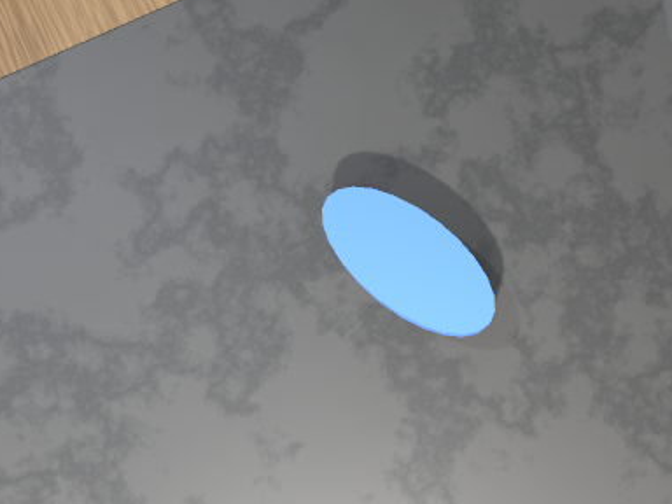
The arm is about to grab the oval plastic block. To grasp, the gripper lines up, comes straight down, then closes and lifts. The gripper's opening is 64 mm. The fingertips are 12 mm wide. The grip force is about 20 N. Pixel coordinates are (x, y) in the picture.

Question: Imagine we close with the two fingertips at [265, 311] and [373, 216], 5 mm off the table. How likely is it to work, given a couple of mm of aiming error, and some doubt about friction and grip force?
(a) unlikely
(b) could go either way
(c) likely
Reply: a
